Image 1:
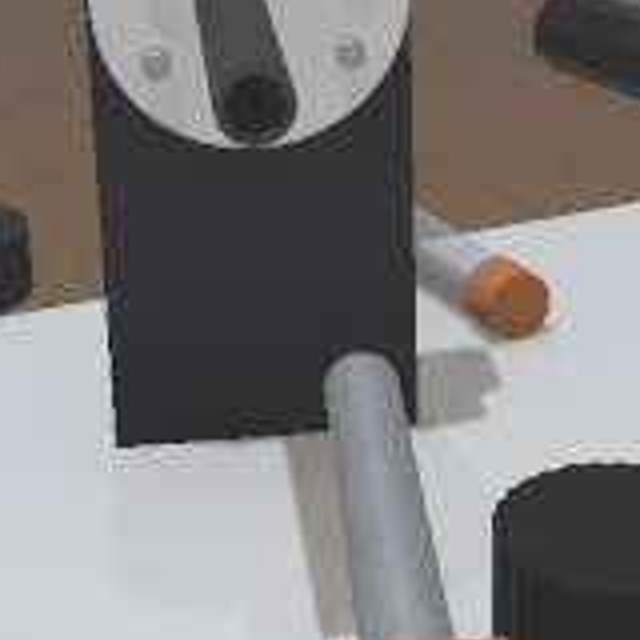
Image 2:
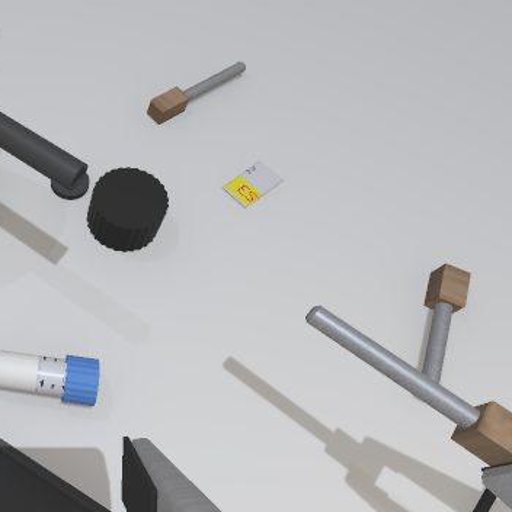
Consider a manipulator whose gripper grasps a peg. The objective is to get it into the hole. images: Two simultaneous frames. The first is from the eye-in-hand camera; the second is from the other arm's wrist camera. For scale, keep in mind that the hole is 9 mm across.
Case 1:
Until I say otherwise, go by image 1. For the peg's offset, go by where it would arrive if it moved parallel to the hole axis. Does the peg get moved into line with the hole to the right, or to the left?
left

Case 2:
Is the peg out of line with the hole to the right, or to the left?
right

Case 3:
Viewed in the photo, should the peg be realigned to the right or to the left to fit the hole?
Left

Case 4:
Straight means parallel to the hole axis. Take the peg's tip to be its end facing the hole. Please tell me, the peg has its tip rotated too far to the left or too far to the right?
Too far to the right.

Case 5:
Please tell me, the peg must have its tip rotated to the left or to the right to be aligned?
To the left.
